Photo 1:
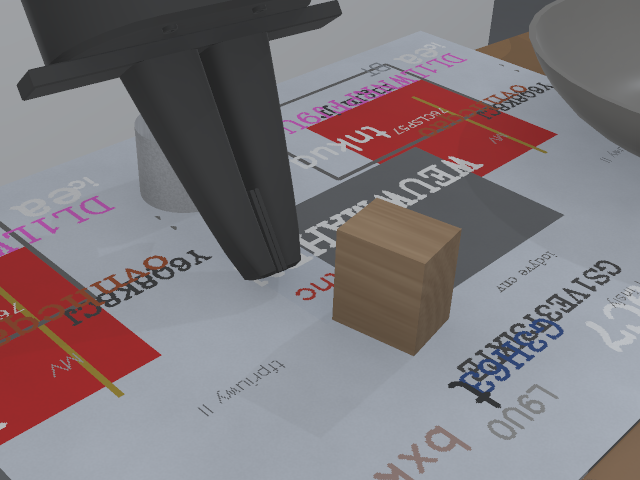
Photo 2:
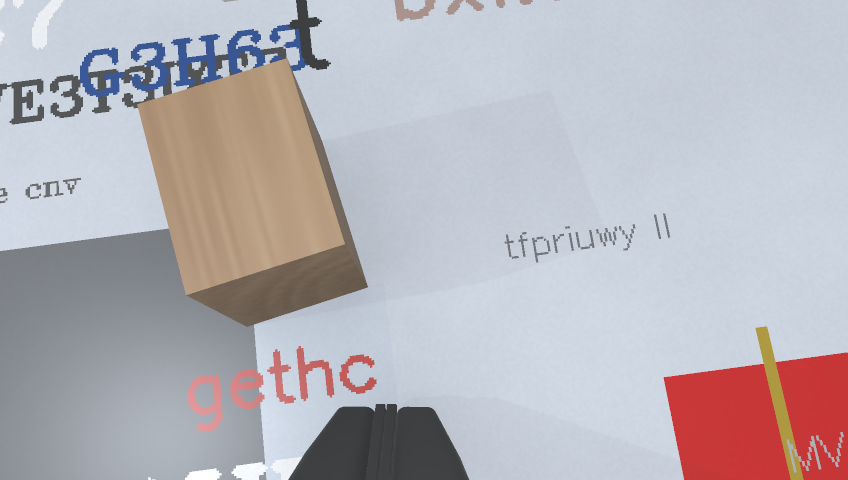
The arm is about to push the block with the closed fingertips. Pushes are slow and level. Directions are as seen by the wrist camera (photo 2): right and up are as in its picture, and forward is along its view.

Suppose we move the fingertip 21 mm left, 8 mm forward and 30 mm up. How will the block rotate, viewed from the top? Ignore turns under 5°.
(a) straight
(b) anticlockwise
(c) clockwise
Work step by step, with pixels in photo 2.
The push goes from (387, 436) to (275, 268).
In photo 2, it goes mostly up.
The center of mass is at (265, 205). Projected to the push's height, it's at (280, 225).
The push's line passes left of the center of mass.
Pushing up, left of the center of mass, turns it clockwise.
Answer: c
